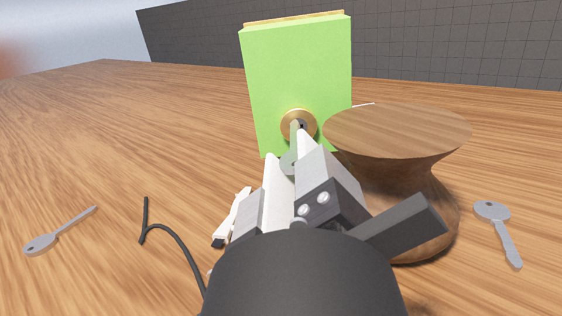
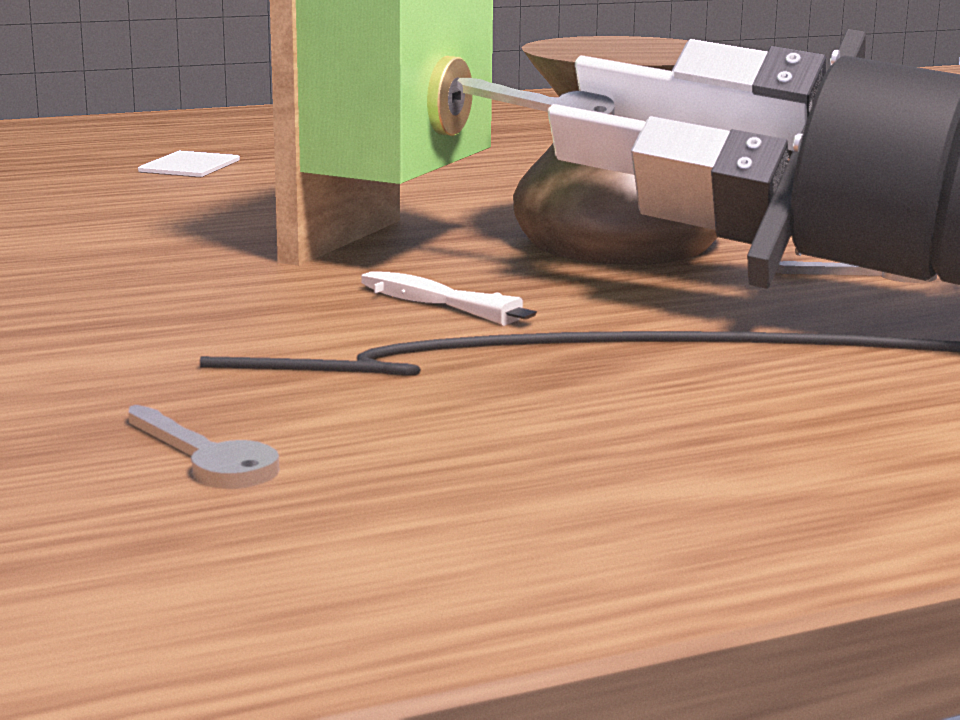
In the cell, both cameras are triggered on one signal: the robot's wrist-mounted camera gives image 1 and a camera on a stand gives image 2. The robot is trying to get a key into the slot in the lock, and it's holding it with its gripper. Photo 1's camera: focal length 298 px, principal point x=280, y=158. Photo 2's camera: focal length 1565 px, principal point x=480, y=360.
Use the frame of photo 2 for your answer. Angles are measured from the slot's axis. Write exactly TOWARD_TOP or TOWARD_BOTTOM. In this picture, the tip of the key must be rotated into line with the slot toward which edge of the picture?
TOWARD_BOTTOM

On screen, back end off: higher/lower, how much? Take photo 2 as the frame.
Lower, 7°

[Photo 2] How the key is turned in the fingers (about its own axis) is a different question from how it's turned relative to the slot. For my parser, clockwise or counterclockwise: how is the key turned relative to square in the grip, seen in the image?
clockwise

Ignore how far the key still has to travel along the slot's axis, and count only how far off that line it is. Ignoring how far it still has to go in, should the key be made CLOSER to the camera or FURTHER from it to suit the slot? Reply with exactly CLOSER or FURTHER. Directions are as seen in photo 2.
FURTHER

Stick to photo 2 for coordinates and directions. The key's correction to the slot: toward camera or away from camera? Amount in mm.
Away from camera, 2.6 mm.

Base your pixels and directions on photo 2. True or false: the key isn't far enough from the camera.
True

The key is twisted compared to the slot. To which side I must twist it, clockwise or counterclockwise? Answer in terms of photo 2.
Clockwise

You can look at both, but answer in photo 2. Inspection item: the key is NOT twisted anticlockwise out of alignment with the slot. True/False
False

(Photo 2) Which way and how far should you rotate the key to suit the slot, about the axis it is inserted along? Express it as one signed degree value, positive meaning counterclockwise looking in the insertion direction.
-17°

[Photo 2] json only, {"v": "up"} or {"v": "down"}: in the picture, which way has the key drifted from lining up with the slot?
{"v": "up"}

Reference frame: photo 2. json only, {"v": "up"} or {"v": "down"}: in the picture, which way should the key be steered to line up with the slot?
{"v": "down"}
